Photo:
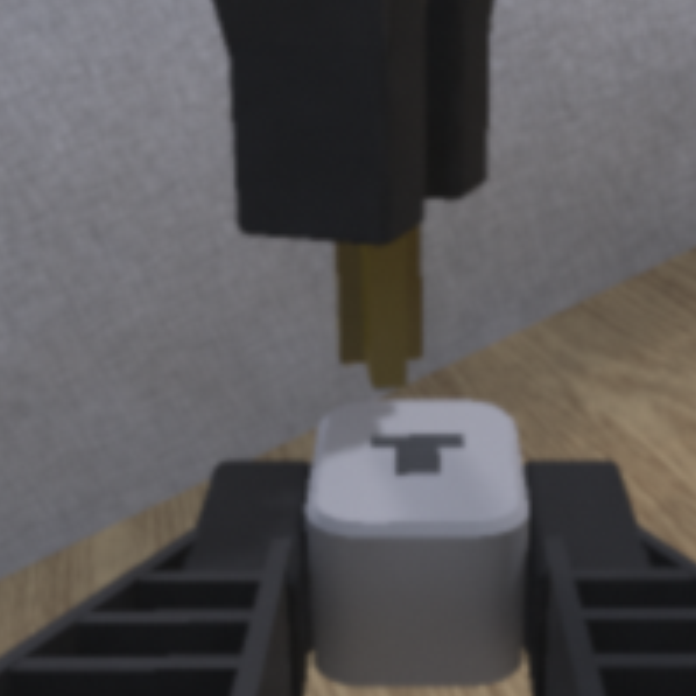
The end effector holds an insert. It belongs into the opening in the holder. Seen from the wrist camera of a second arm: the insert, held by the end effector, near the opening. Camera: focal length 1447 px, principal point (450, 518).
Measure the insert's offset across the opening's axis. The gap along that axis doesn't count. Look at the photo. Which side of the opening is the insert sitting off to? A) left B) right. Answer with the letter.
A

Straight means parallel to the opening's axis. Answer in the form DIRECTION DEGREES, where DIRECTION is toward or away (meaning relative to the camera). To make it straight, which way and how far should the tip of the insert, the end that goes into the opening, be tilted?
toward 5.0

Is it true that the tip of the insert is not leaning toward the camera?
Yes

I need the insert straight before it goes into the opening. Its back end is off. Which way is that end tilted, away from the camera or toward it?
Toward the camera.

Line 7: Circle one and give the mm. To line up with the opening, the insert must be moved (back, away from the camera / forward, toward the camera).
Forward, toward the camera, 8.7 mm

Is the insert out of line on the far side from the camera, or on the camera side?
On the far side from the camera, 8.7 mm.

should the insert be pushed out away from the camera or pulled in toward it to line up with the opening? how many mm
pulled in toward the camera, 8.7 mm

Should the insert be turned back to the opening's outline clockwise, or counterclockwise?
clockwise

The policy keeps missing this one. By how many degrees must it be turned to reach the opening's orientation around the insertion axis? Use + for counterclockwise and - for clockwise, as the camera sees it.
-8.6°
